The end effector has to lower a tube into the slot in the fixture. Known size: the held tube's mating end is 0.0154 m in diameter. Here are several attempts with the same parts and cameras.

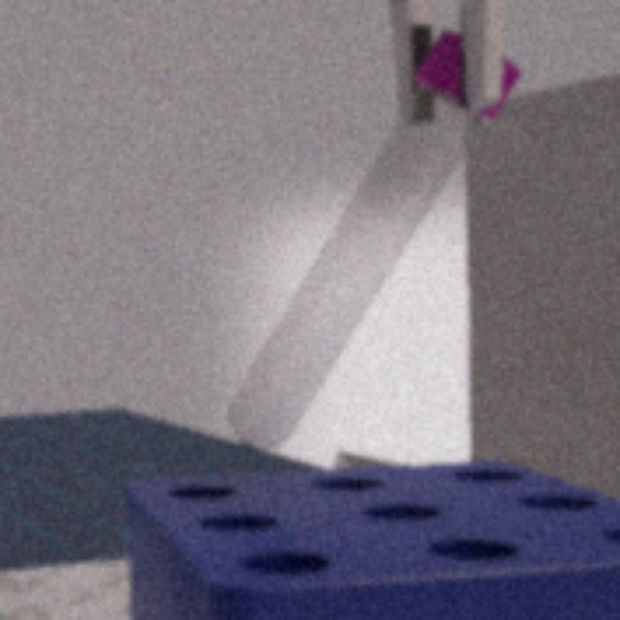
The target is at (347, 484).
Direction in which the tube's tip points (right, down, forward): [-0.49, 0.85, 0.19]

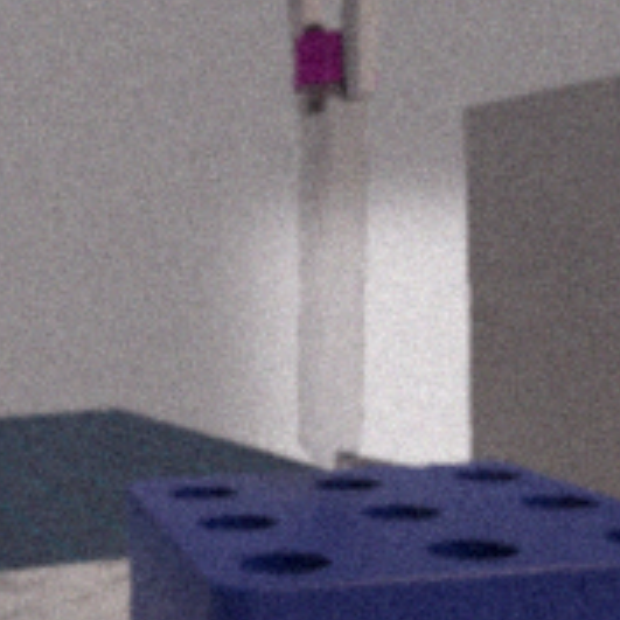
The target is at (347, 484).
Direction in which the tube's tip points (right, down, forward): [-0.01, 1.00, 0.01]

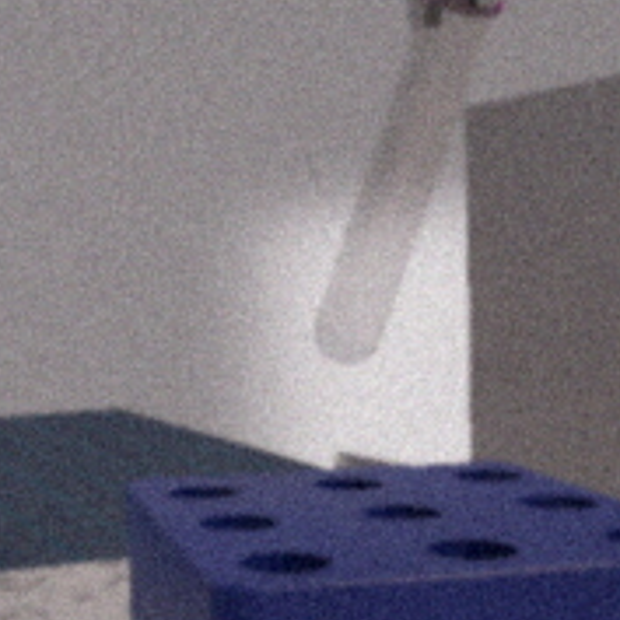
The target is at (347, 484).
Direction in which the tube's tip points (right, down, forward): [-0.32, 0.95, -0.01]
